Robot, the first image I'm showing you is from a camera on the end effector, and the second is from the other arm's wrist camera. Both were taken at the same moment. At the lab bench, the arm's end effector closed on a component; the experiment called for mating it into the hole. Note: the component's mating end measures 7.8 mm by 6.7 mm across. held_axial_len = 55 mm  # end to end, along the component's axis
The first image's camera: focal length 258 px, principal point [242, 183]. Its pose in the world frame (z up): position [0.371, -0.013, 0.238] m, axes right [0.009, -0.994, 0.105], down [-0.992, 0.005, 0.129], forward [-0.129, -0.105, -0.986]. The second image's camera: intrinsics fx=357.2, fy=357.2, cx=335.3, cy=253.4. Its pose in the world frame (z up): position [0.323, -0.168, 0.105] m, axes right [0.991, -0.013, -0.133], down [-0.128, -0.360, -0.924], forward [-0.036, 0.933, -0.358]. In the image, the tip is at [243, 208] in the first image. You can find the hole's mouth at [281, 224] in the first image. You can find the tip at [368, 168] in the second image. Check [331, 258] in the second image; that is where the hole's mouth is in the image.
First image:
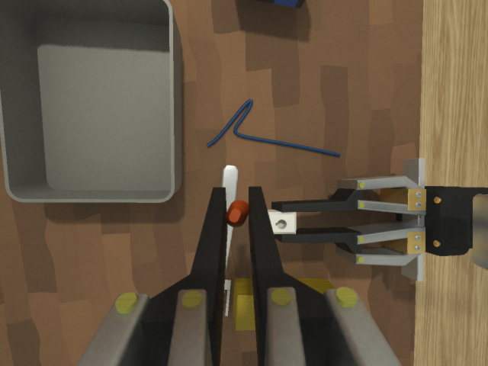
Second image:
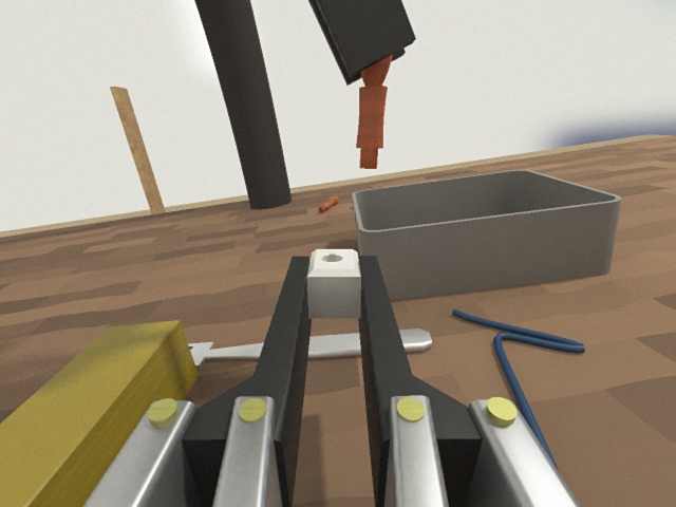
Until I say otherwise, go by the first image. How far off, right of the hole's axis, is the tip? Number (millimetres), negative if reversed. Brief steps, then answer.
Tip at [243, 208], hole at [281, 224]
Gap along the axis ≈ 24.9 mm
Pushed straight in, it lands at [240, 205]
Its miss has a component of 41.6 px left
Scale that way ≈ 1.39 px/mm
Offset = 41.6 / 1.39 = 29.9 mm
Final answer: -29.9

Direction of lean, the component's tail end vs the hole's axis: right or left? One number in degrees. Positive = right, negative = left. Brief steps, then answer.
Tip at [243, 208]
50 mm back along its center line: [235, 214]
If it were straight, that would be at [254, 221]
The difference has a component of 18.1 px left
At about 2.38 px/mm, that's 18.1 / 2.38 = 7.6 mm
Its tail end leans asin(7.6 / 50) = 9° that way, so its tip points right
Final answer: -9

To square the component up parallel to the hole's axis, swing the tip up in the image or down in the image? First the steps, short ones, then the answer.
Tip at [243, 208]
50 mm back along its center line: [235, 214]
If it were straight, that would be at [254, 221]
The difference has a component of 6.6 px up in the image
At about 2.39 px/mm, that's 6.6 / 2.39 = 2.8 mm
Its tail end leans asin(2.8 / 50) = 3° that way, so its tip points down in the image
Final answer: Up

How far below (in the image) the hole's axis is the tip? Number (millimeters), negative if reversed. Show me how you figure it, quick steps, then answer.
Tip at [243, 208], hole at [281, 224]
Gap along the axis ≈ 24.9 mm
Pushed straight in, it lands at [240, 205]
Its miss has a component of 19.7 px up in the image
Scale that way ≈ 1.4 px/mm
Offset = 19.7 / 1.4 = 14.1 mm
Final answer: -14.1

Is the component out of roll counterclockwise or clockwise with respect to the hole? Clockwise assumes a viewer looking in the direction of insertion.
Clockwise

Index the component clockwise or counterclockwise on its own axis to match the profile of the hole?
Counterclockwise
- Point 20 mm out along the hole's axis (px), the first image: [289, 229]
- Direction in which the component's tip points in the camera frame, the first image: [0.07, 0.05, 1.00]
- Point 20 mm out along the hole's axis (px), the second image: [331, 196]
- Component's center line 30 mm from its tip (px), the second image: [373, 83]
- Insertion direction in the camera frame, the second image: [0.01, 0.94, 0.34]
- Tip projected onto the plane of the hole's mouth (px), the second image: [366, 231]

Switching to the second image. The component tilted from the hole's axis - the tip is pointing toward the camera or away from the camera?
Toward

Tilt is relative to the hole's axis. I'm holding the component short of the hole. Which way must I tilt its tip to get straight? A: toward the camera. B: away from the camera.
B
